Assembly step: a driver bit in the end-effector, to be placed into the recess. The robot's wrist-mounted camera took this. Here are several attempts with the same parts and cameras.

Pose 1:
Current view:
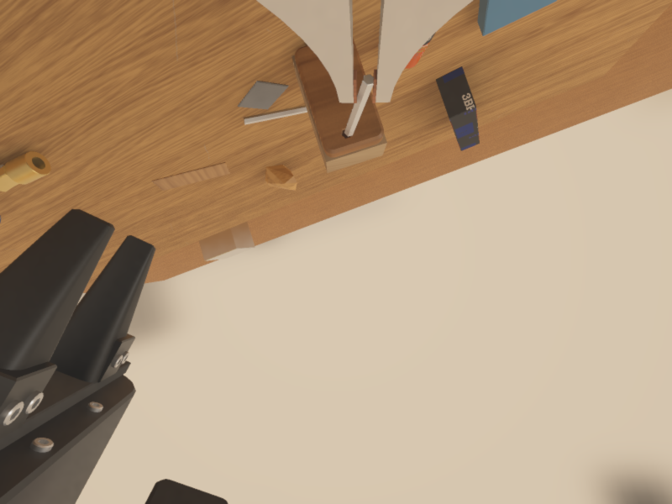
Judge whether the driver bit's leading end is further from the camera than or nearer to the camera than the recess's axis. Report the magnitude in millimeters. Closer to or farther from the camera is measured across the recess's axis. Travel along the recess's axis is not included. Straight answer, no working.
nearer, 2.6 mm
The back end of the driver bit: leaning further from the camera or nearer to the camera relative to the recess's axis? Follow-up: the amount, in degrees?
further, 3°
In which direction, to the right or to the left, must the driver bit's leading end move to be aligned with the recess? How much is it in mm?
left, 1.2 mm
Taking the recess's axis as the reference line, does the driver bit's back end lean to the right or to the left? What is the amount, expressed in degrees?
right, 8°
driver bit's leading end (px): (348, 132)
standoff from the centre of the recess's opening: 8.1 mm

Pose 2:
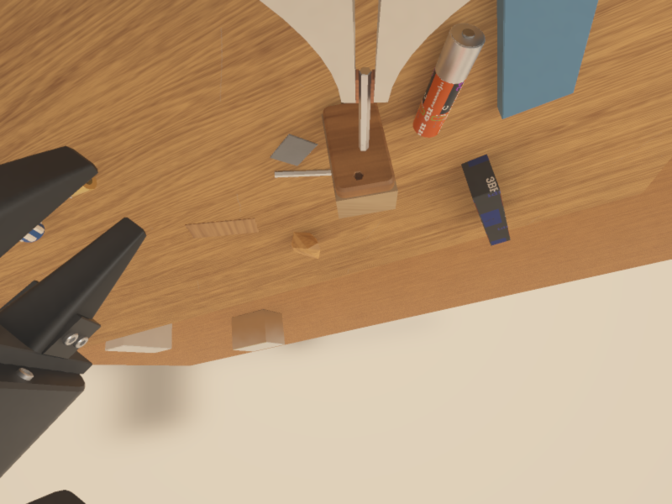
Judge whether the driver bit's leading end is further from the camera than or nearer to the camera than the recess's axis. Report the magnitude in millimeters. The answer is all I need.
further, 3.1 mm
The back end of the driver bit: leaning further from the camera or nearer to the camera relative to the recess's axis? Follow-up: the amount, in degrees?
0°
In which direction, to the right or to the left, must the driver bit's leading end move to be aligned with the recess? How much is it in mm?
left, 3.3 mm
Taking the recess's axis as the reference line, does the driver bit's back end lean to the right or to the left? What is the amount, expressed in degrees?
right, 2°
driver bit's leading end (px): (363, 147)
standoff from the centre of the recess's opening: 20.4 mm

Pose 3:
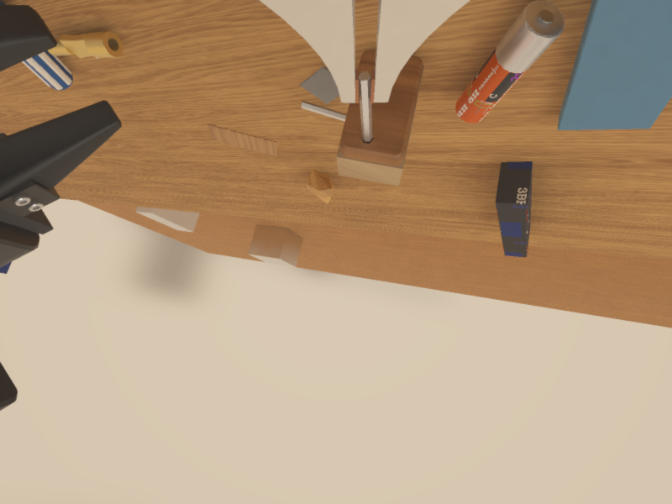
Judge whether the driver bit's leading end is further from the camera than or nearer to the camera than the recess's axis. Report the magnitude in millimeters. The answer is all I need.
further, 0.1 mm
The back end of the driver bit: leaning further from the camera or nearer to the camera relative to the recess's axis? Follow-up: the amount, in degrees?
nearer, 2°
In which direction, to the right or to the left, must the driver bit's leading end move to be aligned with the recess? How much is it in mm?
0.0 mm
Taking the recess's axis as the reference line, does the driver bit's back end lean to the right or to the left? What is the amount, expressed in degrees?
left, 3°
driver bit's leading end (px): (367, 137)
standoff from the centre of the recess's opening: 0.3 mm

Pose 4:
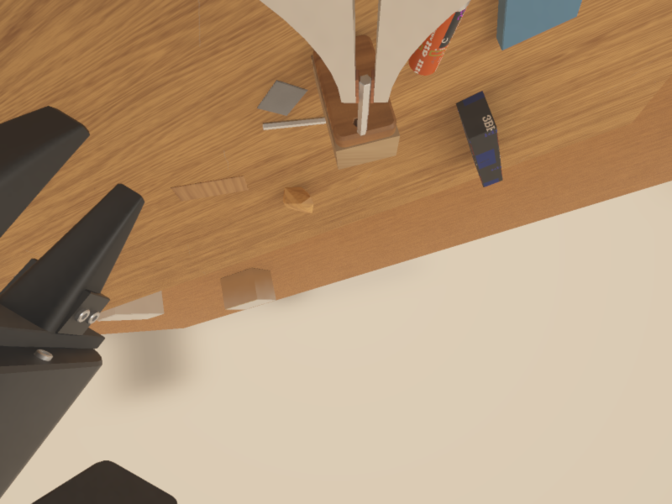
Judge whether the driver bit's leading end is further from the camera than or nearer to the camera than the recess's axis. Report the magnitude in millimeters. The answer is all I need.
nearer, 7.5 mm
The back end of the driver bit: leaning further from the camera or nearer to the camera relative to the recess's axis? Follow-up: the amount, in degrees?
nearer, 8°
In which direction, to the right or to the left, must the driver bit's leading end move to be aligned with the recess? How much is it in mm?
left, 1.9 mm
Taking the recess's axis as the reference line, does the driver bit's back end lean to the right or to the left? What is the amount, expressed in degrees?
right, 1°
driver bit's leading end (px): (361, 131)
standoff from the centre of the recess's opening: 3.3 mm

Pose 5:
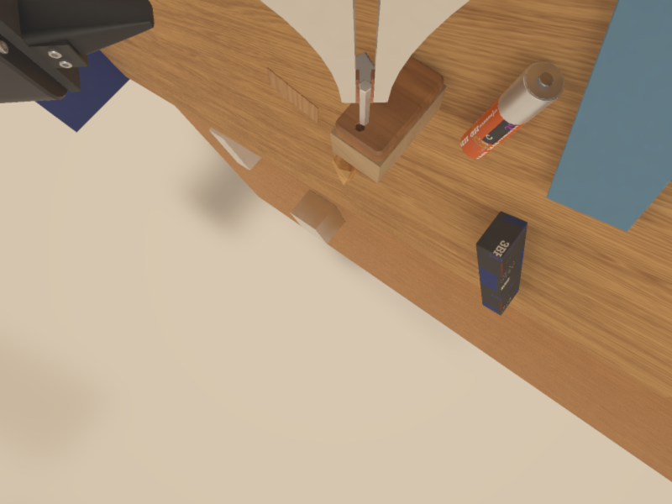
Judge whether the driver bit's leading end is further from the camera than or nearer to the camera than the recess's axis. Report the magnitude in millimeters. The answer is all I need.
nearer, 4.2 mm
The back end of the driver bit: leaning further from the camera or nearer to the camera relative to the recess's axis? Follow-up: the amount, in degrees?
nearer, 18°
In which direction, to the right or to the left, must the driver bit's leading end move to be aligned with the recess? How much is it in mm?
left, 2.1 mm
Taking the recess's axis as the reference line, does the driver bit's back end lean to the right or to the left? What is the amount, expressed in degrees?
0°
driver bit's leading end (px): (364, 120)
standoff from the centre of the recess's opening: 11.9 mm

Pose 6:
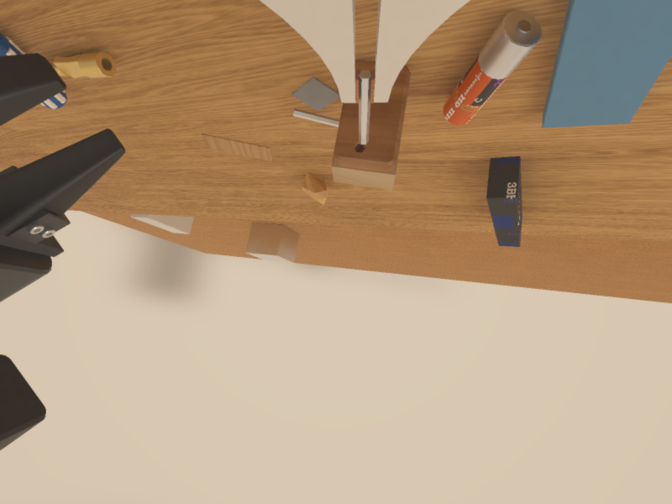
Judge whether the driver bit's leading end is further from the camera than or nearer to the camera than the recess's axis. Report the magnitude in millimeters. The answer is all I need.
nearer, 0.7 mm
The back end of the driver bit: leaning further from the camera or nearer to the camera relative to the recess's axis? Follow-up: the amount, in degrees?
further, 2°
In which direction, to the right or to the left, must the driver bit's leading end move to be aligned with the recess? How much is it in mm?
left, 1.9 mm
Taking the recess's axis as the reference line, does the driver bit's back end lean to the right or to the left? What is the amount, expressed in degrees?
0°
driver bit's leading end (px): (363, 141)
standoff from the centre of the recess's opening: 8.0 mm

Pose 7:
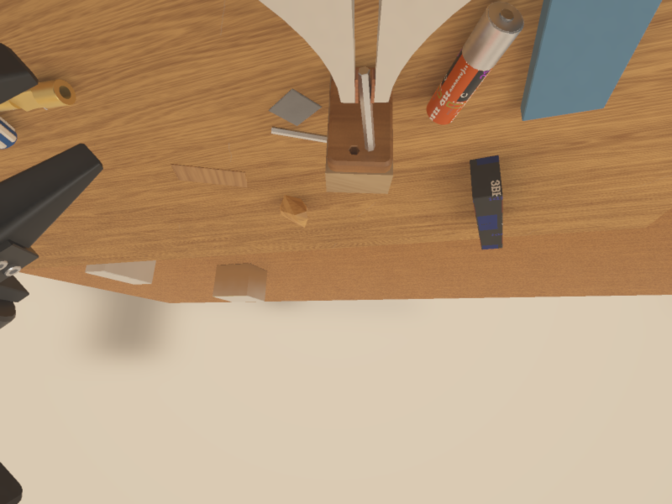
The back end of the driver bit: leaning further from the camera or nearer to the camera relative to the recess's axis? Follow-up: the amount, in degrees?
further, 4°
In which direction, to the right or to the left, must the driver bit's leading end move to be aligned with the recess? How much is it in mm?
left, 7.8 mm
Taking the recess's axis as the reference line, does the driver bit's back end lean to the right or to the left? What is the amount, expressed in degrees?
left, 8°
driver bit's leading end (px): (370, 147)
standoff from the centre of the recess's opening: 2.1 mm

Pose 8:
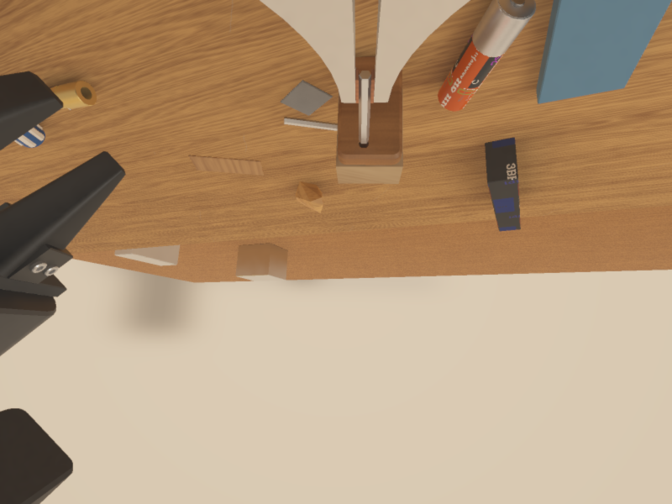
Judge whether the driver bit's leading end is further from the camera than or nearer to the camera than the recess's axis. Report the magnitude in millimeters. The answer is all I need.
0.0 mm
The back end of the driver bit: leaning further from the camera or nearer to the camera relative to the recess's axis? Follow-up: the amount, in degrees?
0°
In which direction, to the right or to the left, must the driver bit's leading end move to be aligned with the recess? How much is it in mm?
0.0 mm
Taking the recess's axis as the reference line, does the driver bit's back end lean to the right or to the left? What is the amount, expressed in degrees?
0°
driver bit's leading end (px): (363, 140)
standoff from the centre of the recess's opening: 2.9 mm
